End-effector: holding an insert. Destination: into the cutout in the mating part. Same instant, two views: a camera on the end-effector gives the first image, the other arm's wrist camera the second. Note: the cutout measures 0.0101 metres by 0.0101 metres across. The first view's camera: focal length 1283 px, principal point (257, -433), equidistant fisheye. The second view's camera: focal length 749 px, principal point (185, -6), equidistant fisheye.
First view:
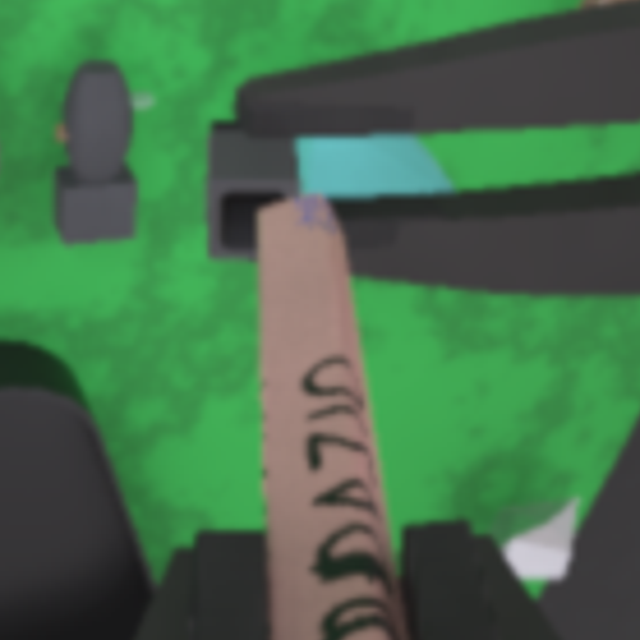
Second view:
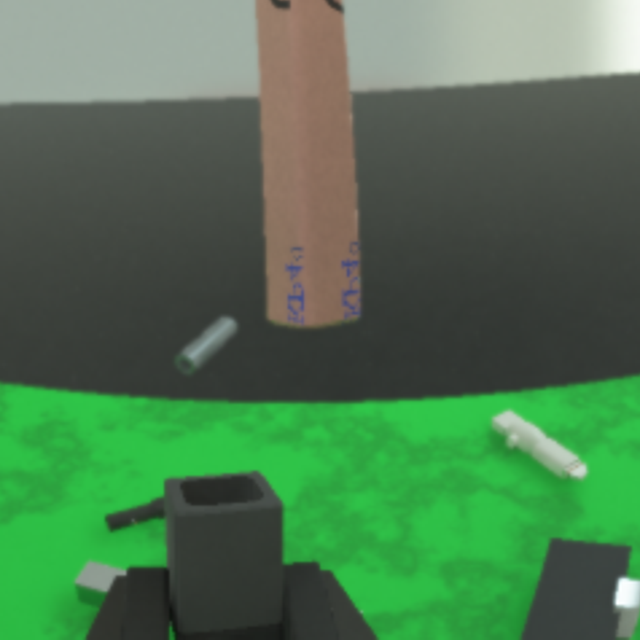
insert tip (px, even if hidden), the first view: (300, 227)
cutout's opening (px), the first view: (253, 221)
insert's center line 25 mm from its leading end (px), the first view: (309, 330)
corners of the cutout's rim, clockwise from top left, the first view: (217, 191), (288, 190), (288, 250), (219, 250)
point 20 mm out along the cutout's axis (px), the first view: (254, 288)
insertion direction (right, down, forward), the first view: [-0.01, 0.03, 1.00]
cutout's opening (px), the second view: (220, 490)
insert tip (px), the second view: (314, 321)
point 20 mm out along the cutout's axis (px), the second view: (217, 348)
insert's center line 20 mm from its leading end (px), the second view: (308, 163)
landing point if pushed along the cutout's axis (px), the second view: (316, 495)
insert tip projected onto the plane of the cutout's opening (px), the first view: (293, 153)
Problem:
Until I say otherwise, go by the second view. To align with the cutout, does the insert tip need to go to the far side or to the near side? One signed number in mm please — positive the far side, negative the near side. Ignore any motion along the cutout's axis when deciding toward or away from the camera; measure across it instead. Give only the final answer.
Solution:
+3.1
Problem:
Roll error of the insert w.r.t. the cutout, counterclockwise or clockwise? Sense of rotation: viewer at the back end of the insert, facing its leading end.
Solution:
counterclockwise
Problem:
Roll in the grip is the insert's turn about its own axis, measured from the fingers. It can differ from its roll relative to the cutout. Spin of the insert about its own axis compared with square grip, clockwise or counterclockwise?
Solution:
counterclockwise
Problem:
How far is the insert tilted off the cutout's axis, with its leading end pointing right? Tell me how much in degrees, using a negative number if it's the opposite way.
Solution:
0
